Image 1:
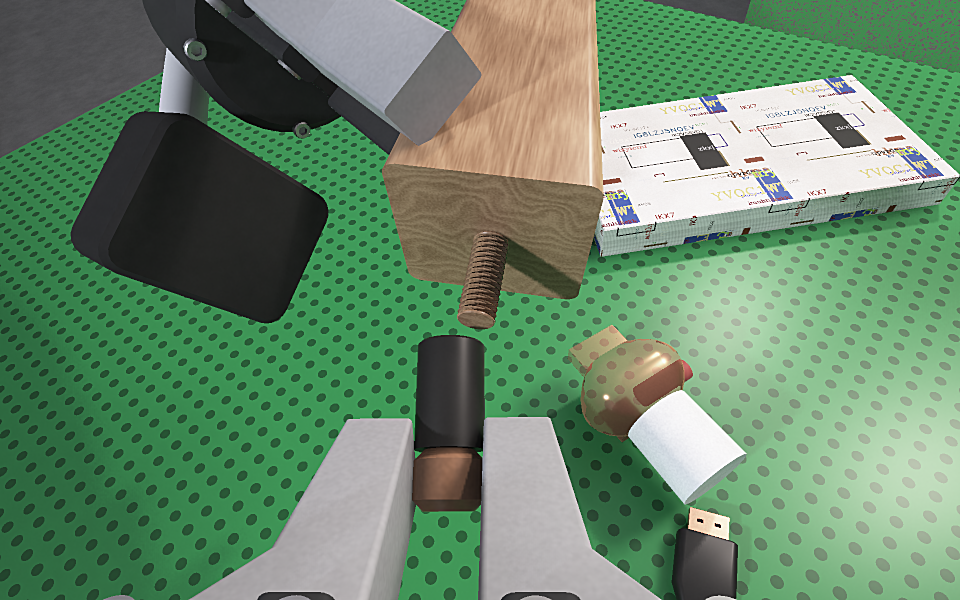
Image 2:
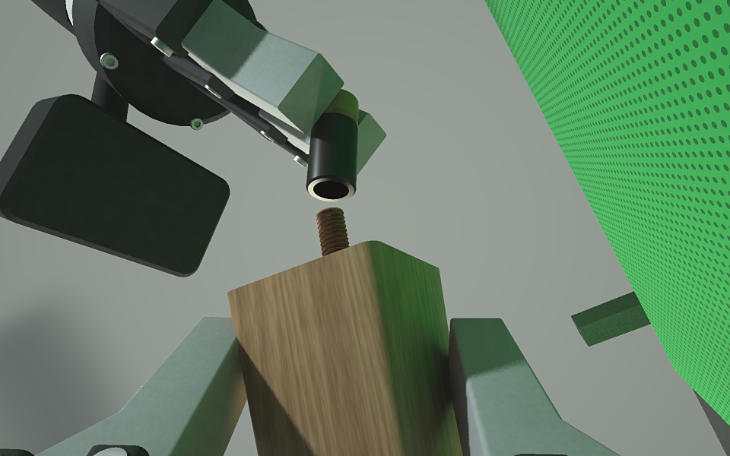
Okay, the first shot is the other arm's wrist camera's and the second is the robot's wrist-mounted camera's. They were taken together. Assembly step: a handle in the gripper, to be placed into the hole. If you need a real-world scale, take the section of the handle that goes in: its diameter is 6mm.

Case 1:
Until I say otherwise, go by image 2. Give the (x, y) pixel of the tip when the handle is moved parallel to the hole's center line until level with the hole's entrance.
(330, 201)
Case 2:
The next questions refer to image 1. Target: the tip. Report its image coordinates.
(475, 321)
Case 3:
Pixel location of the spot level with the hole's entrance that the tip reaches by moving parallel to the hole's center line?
(475, 338)
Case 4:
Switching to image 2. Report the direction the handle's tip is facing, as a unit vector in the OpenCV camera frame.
[-0.18, -0.92, 0.36]
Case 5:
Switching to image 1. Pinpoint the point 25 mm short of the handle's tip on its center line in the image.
(500, 192)
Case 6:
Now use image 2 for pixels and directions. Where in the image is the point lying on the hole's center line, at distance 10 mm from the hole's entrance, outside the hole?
(328, 235)
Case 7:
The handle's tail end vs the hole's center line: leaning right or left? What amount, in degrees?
12° right
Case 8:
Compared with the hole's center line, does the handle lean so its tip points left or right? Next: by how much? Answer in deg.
12° left
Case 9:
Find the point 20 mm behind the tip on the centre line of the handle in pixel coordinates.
(345, 306)
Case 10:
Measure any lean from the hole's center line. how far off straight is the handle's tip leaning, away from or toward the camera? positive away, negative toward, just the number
-3°
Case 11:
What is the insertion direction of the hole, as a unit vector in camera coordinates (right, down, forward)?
[0.02, -0.90, 0.44]
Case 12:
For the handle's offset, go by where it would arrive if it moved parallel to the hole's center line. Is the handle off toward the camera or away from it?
away
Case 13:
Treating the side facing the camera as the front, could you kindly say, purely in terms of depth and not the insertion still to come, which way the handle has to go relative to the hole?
Toward the front
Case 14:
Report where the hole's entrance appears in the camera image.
(331, 190)
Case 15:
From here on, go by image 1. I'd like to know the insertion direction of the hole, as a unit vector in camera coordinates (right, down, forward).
[0.00, 0.93, -0.36]
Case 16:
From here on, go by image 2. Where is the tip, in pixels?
(329, 213)
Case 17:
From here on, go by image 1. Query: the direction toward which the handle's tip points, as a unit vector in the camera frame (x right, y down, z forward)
[-0.17, 0.87, -0.47]
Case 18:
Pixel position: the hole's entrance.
(451, 343)
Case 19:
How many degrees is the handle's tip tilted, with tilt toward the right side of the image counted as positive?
-10°
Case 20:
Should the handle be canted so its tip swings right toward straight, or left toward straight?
Right
